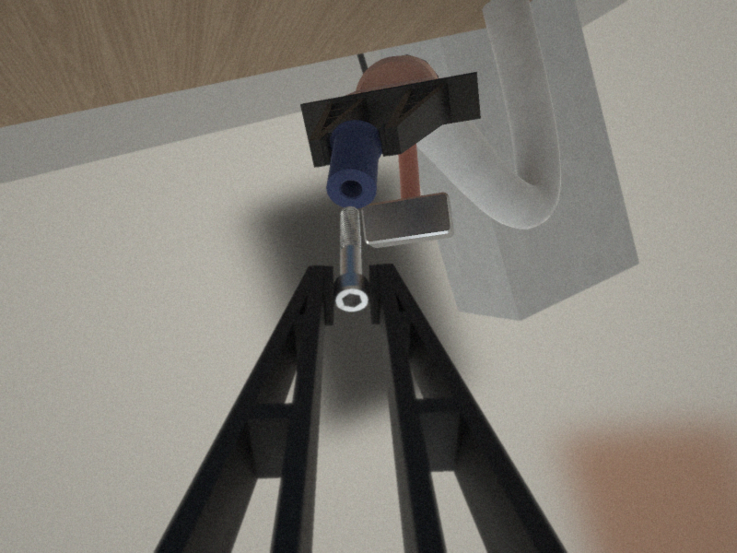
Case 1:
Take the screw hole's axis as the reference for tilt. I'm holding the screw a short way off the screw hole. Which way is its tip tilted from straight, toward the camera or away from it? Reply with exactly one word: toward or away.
away
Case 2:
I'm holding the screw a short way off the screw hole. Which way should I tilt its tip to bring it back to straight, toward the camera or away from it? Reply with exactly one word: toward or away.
toward
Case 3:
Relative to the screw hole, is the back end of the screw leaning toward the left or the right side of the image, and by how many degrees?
Toward the right side, 4.6 degrees
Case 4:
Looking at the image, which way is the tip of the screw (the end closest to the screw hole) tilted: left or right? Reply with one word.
left
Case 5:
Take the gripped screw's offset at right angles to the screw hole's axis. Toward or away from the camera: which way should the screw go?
Toward the camera
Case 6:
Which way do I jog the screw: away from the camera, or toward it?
toward
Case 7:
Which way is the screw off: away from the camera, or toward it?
away
